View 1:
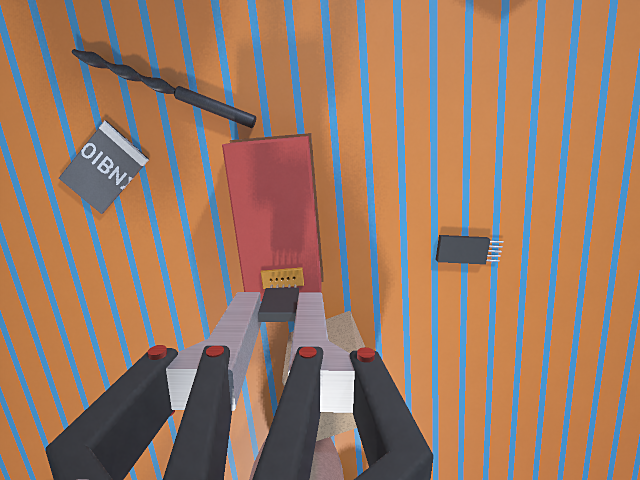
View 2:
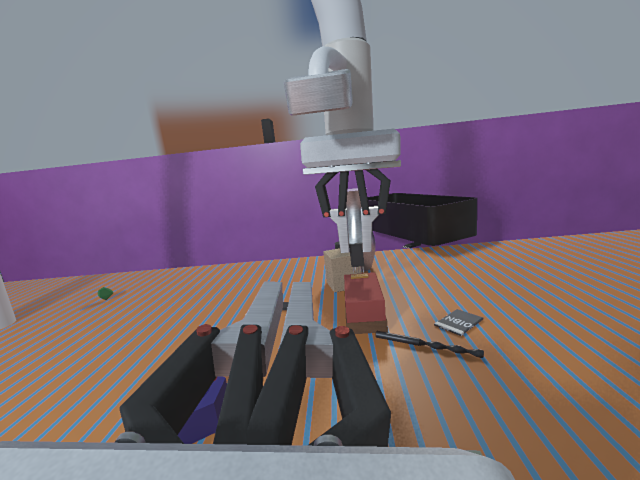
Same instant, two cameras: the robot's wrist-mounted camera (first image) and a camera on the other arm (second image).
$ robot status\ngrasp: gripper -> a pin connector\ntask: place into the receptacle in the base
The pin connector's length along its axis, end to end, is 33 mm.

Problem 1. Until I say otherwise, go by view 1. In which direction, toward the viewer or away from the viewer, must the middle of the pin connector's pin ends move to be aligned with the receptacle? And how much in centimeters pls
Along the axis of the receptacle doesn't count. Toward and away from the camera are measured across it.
0.18 cm toward
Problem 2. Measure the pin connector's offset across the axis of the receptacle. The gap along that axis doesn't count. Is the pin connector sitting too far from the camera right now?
Yes
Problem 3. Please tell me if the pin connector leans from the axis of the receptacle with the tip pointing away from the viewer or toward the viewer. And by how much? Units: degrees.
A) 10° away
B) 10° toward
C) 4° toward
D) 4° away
D
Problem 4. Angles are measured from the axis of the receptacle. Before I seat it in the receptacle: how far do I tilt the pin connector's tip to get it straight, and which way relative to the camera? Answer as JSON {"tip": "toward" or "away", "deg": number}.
{"tip": "toward", "deg": 4}
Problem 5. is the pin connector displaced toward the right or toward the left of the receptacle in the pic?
toward the right
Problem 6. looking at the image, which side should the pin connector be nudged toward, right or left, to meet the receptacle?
left
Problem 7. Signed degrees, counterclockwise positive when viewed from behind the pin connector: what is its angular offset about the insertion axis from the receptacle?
-5
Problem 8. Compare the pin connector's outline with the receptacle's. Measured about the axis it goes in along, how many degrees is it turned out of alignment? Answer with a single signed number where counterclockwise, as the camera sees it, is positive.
-5 degrees
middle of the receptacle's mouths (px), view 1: [282, 279]
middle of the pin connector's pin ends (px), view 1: [283, 285]
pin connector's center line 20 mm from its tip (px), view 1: [280, 303]
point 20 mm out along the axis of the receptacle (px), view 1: [277, 298]
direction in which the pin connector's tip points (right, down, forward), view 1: [-0.04, -0.22, 0.97]
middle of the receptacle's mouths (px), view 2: [359, 275]
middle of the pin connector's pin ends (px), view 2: [358, 272]
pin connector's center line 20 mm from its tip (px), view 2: [356, 255]
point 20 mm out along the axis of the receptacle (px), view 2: [358, 257]
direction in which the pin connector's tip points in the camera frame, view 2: [0.14, 0.95, 0.29]
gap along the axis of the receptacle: 0.24 cm
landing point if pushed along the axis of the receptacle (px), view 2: [358, 274]
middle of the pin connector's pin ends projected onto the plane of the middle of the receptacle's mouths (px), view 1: [283, 283]
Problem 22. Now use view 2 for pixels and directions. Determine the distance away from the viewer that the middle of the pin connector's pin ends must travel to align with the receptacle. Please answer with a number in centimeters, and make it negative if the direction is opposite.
-0.20
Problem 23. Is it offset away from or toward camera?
Away
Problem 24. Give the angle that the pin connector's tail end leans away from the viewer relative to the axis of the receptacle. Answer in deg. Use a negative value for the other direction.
-3
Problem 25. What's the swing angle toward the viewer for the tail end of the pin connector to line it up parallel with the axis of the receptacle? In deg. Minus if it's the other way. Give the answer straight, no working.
-3
